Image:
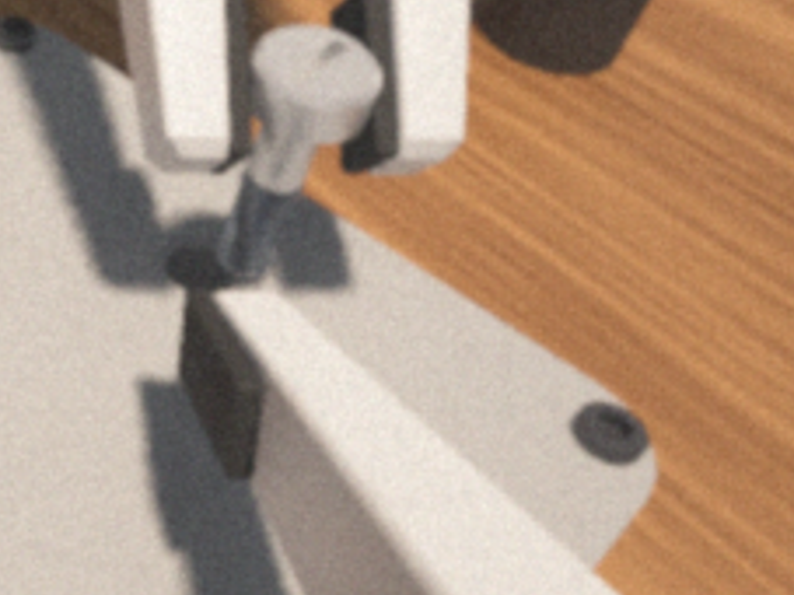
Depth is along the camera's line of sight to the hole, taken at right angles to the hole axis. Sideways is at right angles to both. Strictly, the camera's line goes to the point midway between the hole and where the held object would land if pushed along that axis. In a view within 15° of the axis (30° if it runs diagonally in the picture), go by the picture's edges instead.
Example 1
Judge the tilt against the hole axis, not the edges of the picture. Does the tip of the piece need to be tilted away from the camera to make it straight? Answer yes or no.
no
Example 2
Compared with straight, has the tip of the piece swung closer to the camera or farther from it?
farther
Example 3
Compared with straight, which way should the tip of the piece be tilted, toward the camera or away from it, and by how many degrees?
Toward the camera, 2°
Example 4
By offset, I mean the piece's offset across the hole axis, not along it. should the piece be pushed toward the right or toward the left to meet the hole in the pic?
toward the left
